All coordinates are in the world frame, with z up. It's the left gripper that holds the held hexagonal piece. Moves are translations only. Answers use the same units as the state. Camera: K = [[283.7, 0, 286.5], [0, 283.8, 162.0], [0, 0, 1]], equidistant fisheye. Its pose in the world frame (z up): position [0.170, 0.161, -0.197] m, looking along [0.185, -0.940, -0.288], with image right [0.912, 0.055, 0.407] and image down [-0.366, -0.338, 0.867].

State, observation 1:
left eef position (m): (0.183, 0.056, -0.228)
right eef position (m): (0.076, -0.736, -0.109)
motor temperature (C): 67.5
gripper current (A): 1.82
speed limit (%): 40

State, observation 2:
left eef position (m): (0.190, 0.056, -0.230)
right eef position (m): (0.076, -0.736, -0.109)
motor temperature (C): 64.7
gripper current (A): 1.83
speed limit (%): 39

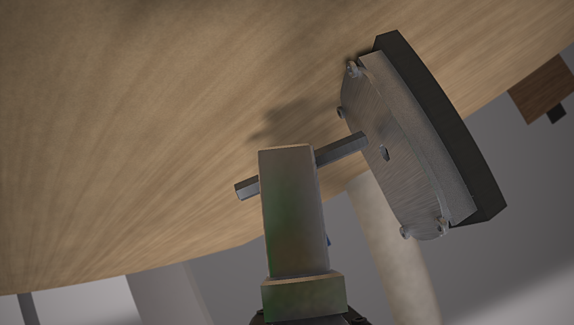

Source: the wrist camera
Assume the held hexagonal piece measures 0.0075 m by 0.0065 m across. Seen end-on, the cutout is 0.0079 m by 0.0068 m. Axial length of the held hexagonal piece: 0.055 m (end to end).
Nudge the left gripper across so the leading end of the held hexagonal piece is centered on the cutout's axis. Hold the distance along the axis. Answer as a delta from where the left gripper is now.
(0.000, 0.001, 0.009)

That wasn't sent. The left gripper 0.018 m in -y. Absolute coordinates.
(0.190, 0.038, -0.230)

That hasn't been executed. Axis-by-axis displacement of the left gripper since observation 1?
(0.007, 0.000, -0.002)
